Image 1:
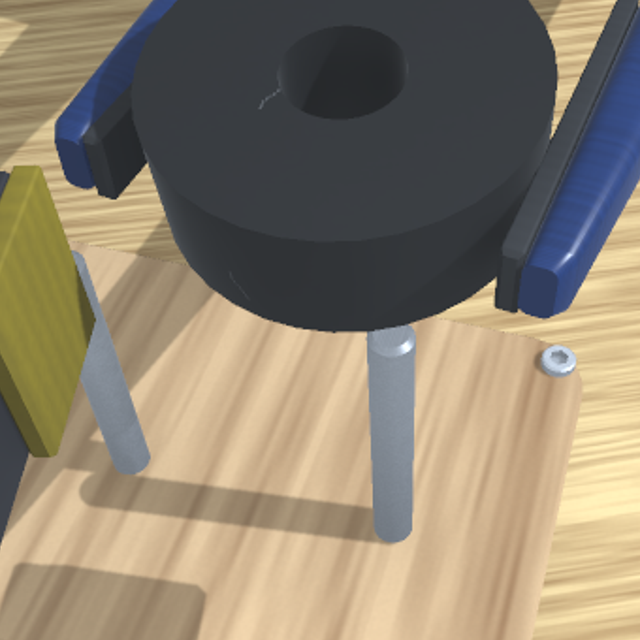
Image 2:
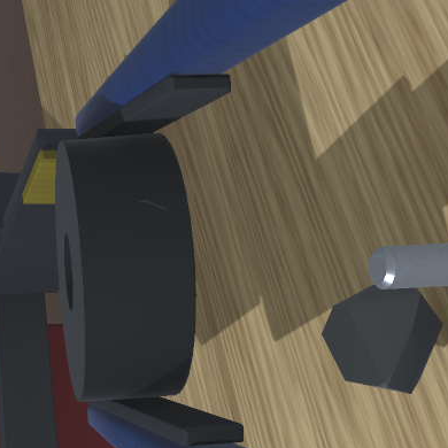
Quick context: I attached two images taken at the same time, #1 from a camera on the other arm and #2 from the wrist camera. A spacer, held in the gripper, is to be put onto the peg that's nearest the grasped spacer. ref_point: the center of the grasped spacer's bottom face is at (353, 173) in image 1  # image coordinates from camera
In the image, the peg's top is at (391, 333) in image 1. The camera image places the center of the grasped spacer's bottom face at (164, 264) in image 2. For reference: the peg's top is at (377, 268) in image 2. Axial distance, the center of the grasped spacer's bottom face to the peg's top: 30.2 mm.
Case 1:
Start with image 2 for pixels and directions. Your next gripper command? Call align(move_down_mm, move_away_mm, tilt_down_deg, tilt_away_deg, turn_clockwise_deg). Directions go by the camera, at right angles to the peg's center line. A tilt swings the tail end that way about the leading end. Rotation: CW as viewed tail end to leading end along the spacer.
align(2.1, -4.7, -1, -8, 0)
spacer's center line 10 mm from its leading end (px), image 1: (346, 105)
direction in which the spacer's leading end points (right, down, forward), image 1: [0.05, 0.53, 0.85]
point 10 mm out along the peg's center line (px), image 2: (311, 271)
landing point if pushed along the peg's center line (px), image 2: (358, 255)
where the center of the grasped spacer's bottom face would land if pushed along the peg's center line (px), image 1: (361, 355)
